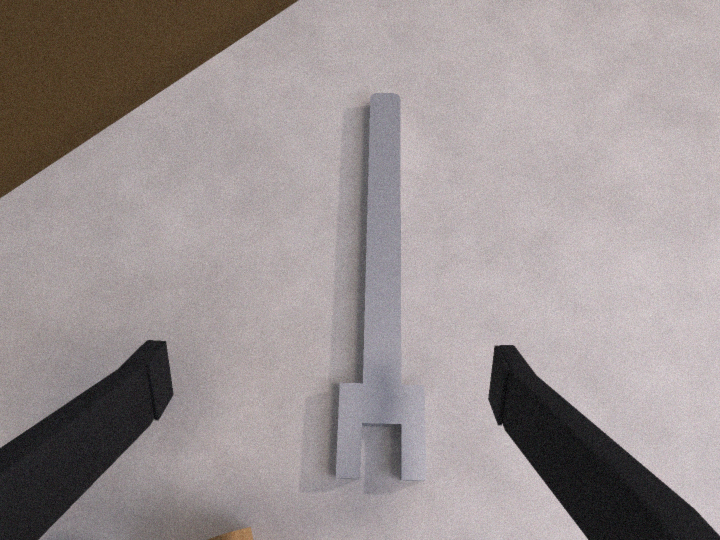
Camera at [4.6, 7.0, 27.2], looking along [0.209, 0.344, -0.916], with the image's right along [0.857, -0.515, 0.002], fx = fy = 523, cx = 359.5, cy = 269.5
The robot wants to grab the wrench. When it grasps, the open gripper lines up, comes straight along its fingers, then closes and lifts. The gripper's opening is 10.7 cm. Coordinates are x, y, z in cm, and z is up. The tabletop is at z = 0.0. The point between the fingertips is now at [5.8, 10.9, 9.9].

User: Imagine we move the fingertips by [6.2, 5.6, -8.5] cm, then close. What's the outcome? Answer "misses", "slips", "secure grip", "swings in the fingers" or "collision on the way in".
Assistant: secure grip

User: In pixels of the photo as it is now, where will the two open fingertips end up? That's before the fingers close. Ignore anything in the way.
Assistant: [287, 258] and [484, 260]

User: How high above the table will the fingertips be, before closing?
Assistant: 1.4 cm
